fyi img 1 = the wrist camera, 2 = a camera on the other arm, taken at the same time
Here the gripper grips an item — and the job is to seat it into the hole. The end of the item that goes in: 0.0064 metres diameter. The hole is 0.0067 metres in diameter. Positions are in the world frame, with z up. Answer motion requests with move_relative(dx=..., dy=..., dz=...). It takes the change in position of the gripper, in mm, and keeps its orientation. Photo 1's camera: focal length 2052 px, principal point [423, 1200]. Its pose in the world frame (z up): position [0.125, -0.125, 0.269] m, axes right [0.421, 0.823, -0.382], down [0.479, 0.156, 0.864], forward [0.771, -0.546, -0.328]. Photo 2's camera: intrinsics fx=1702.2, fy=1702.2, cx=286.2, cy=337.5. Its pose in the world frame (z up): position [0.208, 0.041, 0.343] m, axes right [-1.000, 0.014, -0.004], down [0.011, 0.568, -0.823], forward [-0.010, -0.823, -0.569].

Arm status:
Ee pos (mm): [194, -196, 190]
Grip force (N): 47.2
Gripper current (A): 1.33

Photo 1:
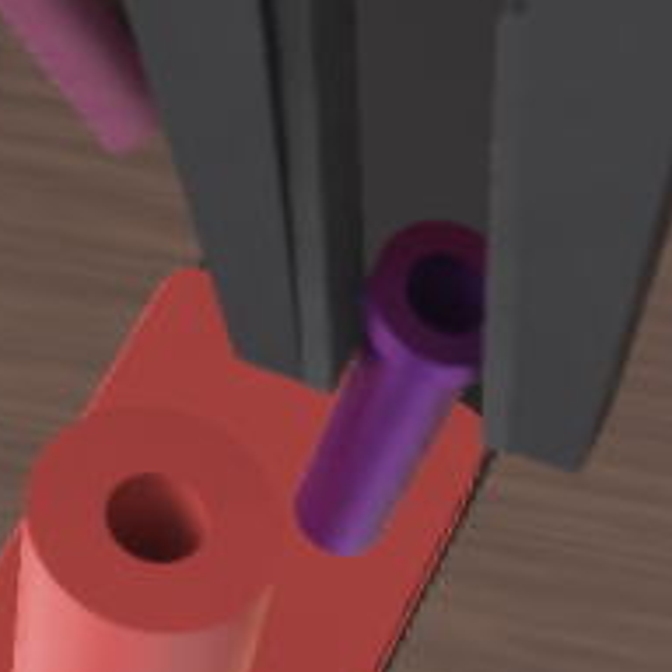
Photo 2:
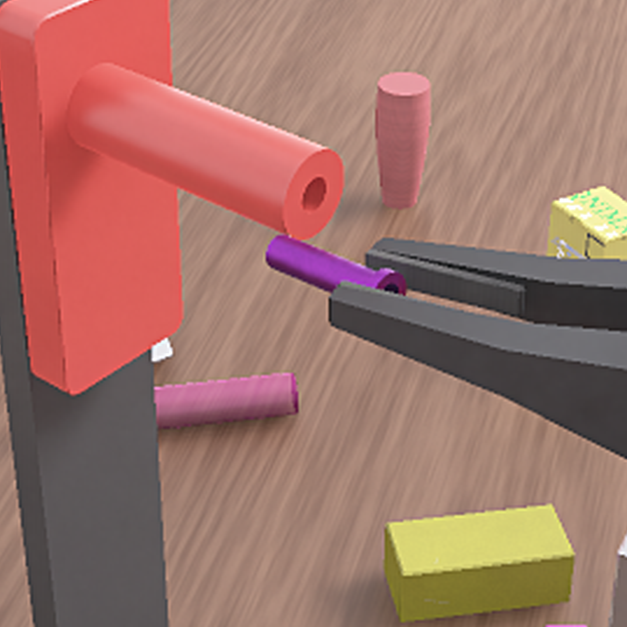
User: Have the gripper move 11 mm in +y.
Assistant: move_relative(dx=0, dy=11, dz=0)
